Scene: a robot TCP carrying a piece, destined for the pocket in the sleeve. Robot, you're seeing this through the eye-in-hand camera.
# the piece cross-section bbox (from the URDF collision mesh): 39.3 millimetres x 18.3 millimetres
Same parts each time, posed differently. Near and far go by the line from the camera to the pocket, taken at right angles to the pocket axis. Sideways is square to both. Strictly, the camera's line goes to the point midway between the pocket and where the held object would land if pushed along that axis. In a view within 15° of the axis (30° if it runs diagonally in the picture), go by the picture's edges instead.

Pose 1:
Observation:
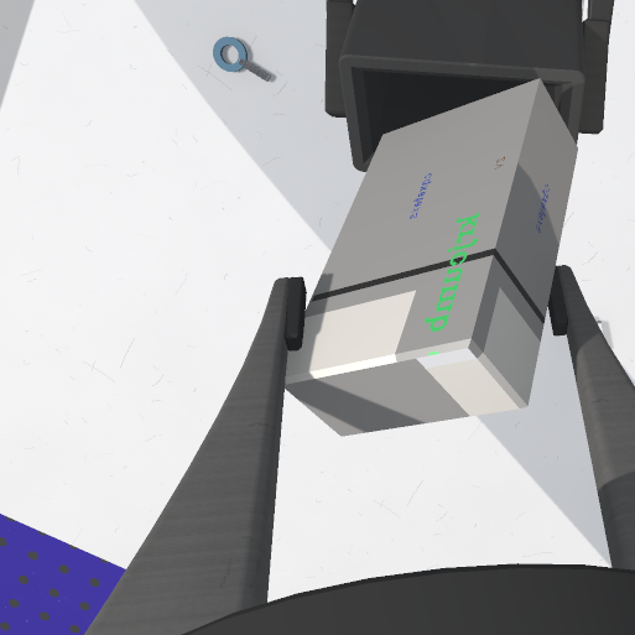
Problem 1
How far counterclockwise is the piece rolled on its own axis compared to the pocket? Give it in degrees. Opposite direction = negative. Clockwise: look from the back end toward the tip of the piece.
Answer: 30.8

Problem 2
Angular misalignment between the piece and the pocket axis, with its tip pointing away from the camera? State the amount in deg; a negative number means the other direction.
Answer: -2.0

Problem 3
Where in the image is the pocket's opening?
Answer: (463, 125)

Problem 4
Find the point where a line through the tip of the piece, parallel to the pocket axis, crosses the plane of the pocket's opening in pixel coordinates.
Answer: (481, 125)

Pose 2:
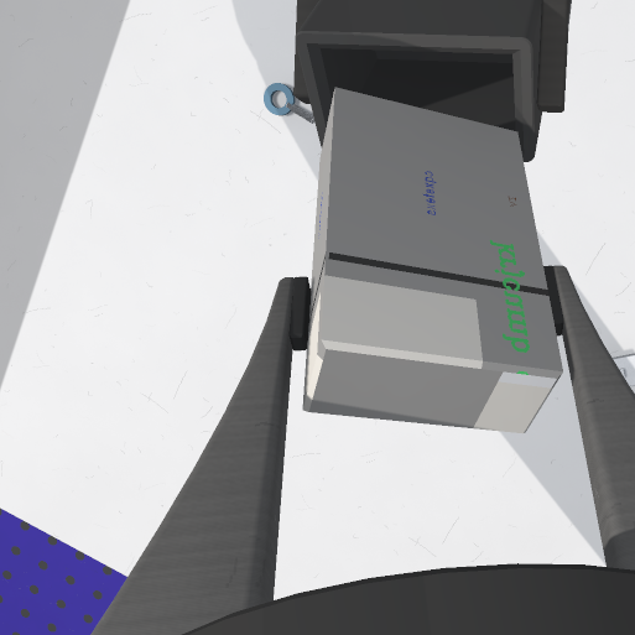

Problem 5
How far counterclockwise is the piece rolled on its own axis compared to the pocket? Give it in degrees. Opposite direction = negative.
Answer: -21.8

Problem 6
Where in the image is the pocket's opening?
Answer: (419, 100)

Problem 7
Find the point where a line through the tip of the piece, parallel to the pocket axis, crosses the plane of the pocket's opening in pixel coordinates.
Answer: (428, 116)

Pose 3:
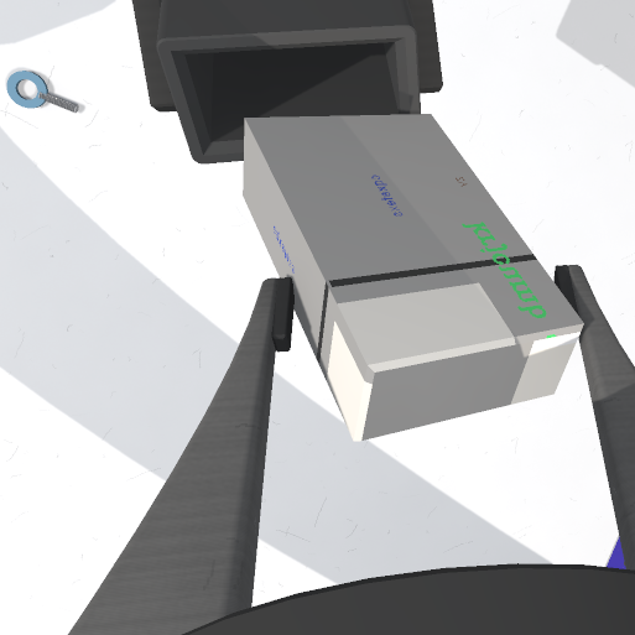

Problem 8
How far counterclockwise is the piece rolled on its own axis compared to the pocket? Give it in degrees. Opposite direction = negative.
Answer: -13.2

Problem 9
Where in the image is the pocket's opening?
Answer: (301, 98)

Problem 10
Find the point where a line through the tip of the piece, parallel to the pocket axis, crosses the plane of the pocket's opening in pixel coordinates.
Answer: (333, 115)

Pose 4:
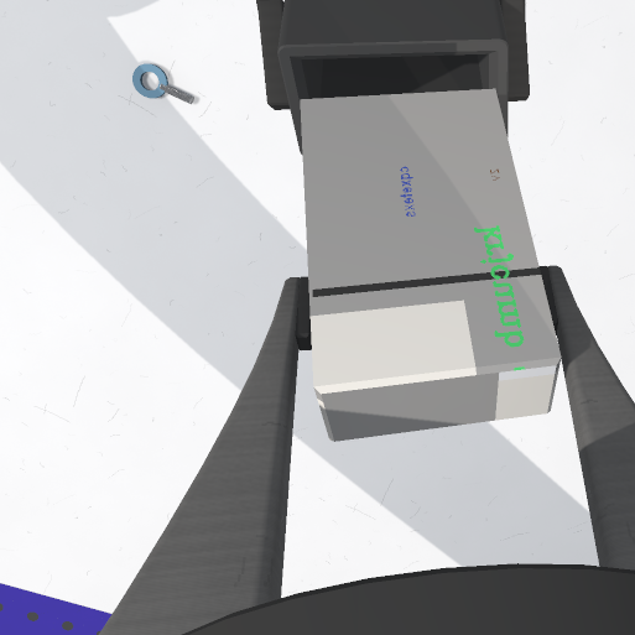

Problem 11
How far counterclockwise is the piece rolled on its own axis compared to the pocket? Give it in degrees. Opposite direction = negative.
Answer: -1.4

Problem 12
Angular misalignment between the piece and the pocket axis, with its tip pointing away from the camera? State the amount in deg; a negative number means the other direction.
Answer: -6.4

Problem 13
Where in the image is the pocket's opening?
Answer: (400, 102)

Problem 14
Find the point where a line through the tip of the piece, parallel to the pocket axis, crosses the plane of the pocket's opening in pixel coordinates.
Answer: (400, 71)

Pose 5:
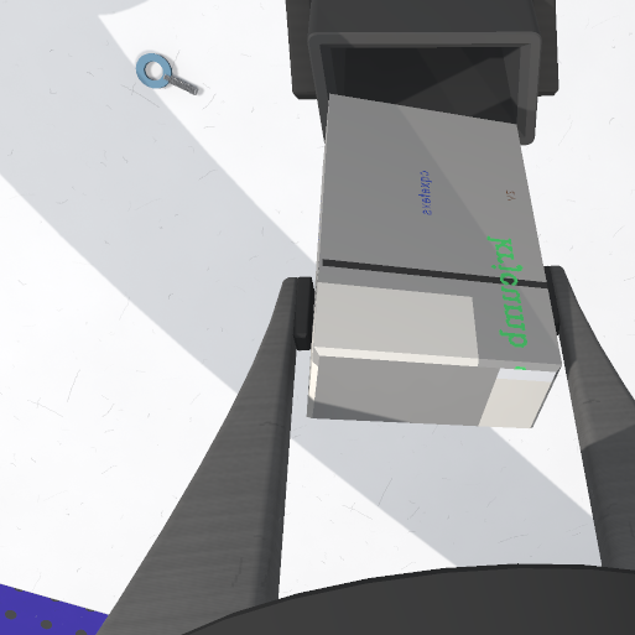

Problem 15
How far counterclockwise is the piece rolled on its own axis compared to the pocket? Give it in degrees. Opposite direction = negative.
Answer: -12.0

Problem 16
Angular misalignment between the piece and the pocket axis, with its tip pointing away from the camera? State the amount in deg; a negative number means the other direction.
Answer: 0.0

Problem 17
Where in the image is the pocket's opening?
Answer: (429, 94)

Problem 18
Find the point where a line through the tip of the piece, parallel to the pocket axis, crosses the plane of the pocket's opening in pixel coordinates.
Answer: (416, 95)

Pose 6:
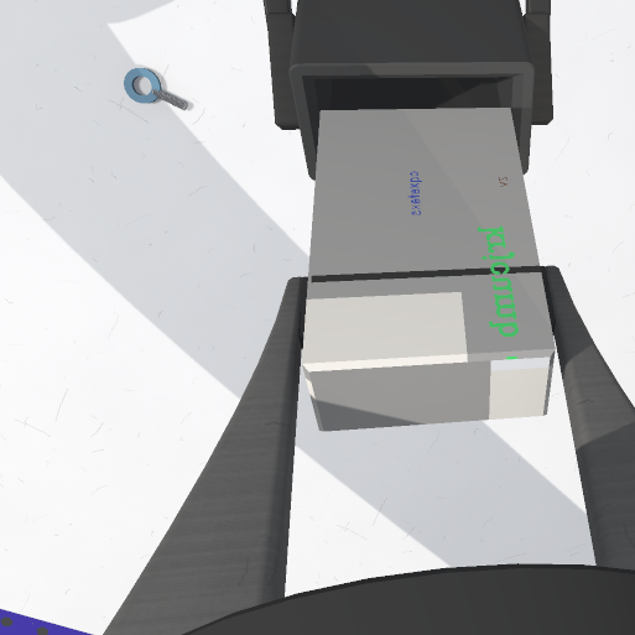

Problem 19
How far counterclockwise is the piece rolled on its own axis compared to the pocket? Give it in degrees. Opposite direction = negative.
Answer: 0.0

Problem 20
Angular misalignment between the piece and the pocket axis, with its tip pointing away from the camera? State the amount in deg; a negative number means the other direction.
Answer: 0.0

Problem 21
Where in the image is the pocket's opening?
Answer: (417, 125)

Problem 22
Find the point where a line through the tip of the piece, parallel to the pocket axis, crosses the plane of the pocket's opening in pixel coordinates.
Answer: (417, 125)

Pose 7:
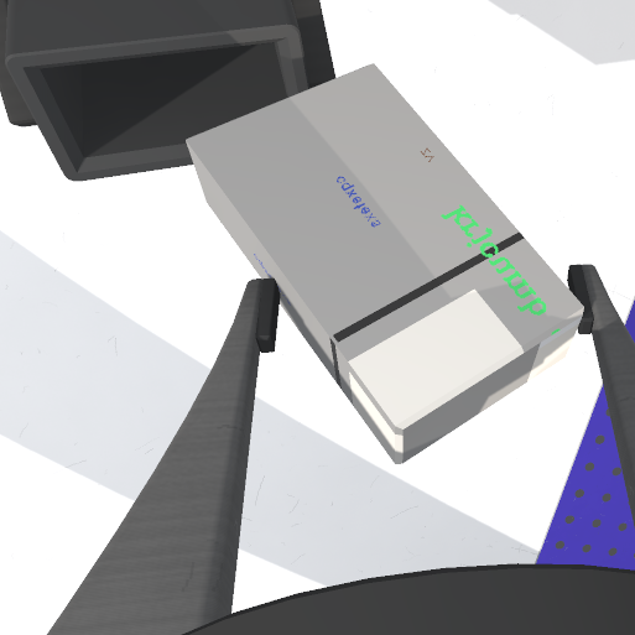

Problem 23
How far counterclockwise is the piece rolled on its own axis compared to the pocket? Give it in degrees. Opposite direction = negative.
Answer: 0.0

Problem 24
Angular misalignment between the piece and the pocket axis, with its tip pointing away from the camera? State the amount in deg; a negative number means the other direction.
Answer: -7.5

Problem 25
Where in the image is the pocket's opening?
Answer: (179, 107)

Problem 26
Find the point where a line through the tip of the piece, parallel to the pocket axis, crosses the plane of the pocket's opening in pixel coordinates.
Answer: (279, 95)

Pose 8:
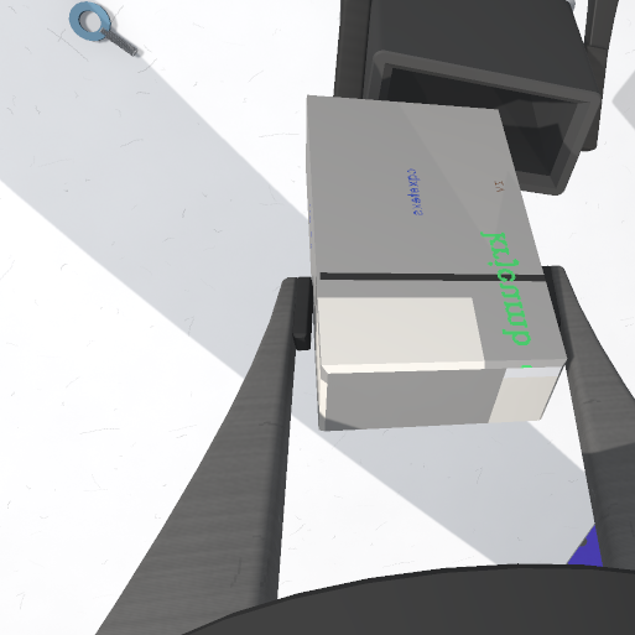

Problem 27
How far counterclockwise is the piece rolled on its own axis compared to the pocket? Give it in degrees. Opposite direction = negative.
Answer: 4.1

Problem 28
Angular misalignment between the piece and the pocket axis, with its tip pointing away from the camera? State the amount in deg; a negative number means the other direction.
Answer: -2.5

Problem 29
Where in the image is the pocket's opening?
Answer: (478, 131)

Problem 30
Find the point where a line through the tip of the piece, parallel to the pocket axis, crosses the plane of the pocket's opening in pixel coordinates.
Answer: (399, 116)
